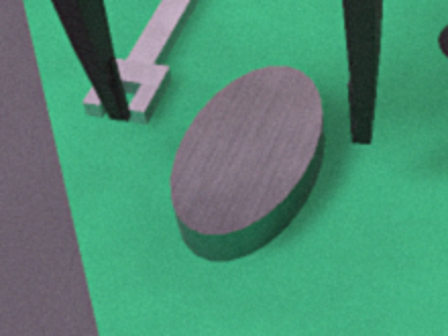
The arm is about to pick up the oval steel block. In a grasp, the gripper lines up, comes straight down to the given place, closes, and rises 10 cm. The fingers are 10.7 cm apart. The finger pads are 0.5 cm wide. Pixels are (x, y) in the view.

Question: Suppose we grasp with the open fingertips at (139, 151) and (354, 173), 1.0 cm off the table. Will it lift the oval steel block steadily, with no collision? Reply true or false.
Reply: true
